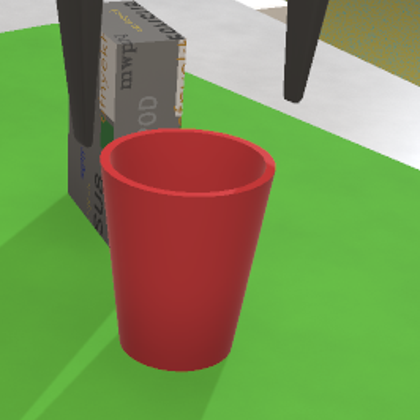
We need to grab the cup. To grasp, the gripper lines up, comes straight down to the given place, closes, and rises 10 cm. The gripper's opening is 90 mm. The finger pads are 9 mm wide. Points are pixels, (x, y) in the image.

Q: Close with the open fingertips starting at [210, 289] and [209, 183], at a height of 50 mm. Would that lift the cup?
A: Yes
